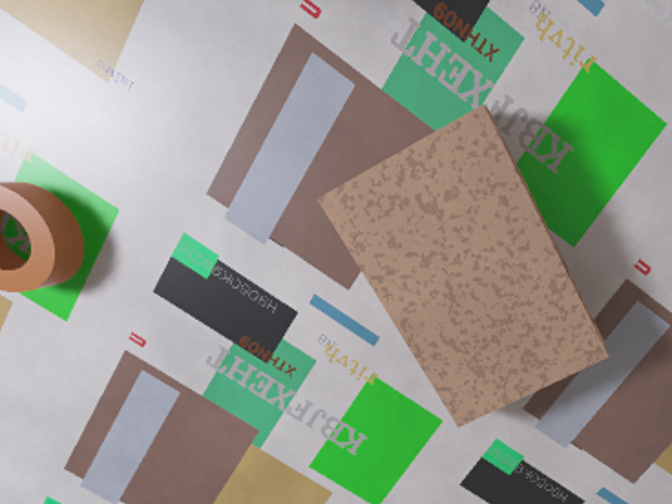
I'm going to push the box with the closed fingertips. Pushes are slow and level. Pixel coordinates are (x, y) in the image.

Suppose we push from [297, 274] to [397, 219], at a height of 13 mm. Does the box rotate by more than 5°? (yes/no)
yes
